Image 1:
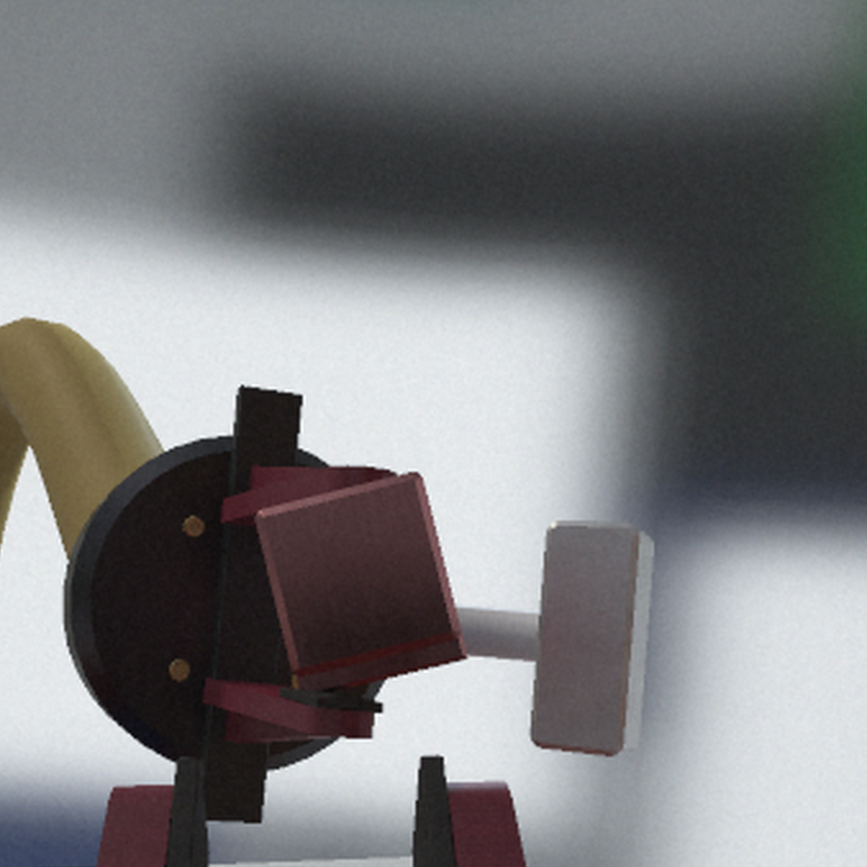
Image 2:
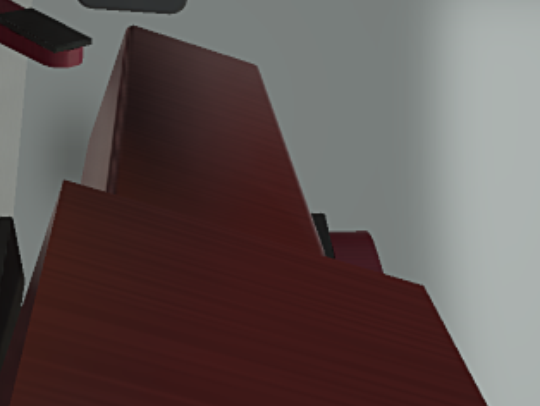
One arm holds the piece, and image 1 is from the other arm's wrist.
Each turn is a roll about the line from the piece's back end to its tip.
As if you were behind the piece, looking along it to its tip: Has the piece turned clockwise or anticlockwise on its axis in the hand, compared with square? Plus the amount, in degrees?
19 deg clockwise
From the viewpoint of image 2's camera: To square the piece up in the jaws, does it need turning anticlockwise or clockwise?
anticlockwise
